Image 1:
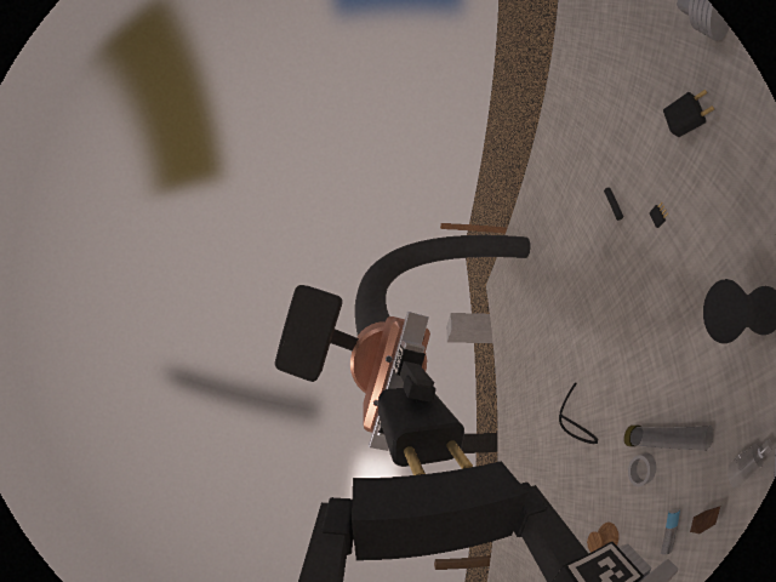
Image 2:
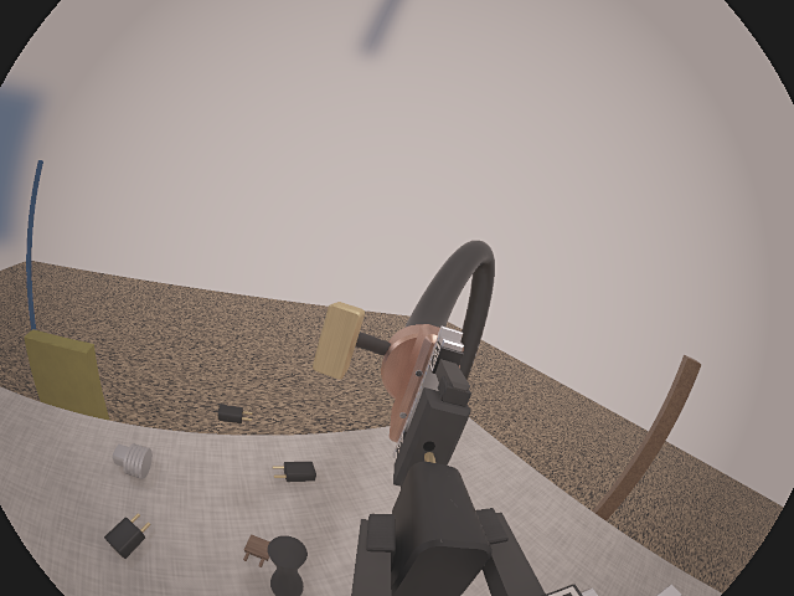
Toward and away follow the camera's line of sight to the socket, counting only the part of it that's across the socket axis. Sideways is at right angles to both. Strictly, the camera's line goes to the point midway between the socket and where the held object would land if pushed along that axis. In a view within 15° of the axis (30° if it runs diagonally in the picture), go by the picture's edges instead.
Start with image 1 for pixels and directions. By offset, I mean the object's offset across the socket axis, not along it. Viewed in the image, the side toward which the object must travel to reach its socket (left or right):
Left
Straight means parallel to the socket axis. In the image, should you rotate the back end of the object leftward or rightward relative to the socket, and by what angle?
Rightward, 3°
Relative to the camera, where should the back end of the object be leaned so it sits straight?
Away from the camera
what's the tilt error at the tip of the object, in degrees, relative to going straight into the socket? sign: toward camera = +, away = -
-4°
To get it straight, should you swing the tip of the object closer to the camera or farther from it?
closer
